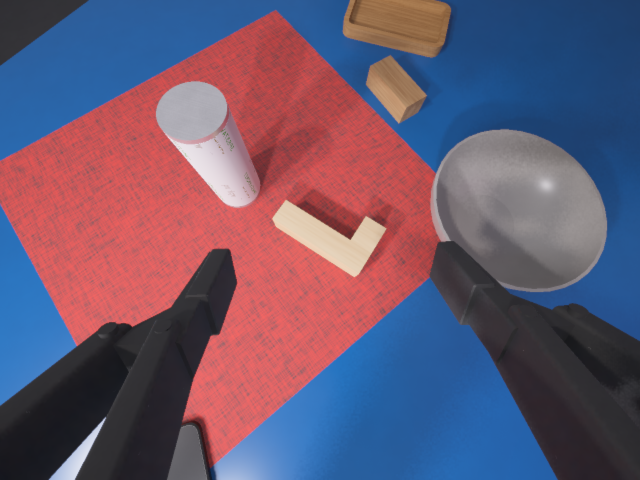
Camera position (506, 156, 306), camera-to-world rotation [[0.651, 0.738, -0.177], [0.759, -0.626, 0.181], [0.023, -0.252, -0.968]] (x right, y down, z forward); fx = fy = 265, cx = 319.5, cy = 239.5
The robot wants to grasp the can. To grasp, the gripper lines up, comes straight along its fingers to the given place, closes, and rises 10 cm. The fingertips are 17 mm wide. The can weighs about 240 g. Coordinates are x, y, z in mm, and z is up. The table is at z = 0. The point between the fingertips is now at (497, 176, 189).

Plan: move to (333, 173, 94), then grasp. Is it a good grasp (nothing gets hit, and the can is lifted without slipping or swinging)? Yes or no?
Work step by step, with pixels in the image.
Open fingertips: (153, 147) and (253, 145)
Their height above the table: 94 mm
Way in: clear.
The fingers overlap it by 40 mm from their tips.
Width at the pads: 53 mm
Once gripped, the pads press on it about 5° from head-on.
Weight: about 240 g
Center of mass: (221, 158)
The pads can hold that.
Answer: Yes
